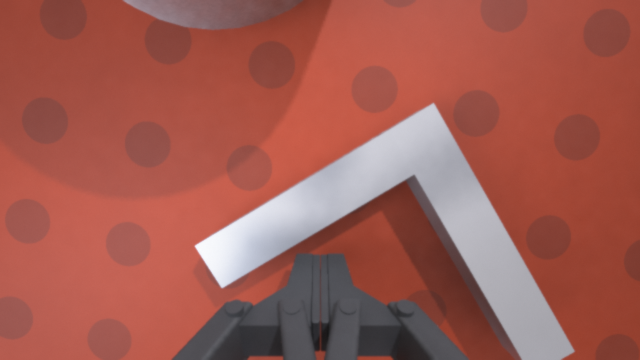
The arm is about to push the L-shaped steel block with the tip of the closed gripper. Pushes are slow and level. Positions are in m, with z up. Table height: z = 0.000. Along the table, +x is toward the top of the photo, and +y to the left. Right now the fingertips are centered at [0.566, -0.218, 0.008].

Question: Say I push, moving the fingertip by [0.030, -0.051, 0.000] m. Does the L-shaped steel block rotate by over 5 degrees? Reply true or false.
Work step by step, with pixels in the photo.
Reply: The push goes from [320, 267] to [468, 180].
In the photo, it goes mostly right.
The center of mass is at [399, 223].
The push's line passes through the center of mass.
Pushing right, through the center of mass, slides it with almost no turn.
Answer: false

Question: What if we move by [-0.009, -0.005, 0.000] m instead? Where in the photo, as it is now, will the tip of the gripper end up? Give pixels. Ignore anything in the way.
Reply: [333, 292]

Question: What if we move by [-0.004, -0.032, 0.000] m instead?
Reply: [410, 279]
